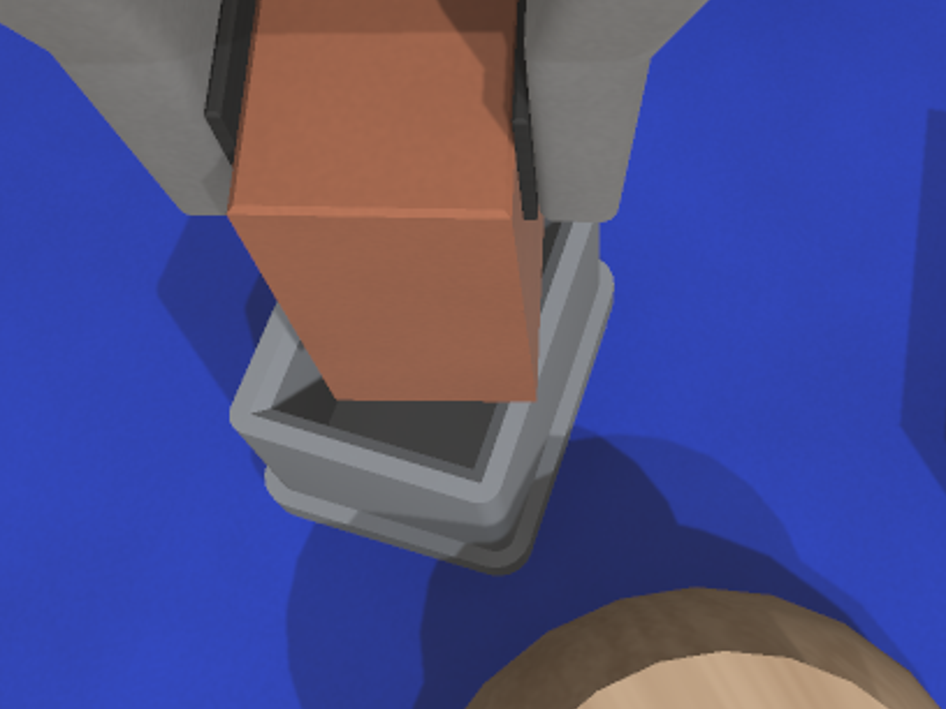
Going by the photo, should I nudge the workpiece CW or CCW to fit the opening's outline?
Nudge it 16° CW.
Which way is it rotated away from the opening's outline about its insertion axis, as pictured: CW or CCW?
CCW
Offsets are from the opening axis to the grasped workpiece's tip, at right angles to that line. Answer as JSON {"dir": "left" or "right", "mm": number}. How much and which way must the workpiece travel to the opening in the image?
{"dir": "left", "mm": 4}
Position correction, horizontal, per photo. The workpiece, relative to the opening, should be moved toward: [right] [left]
Left
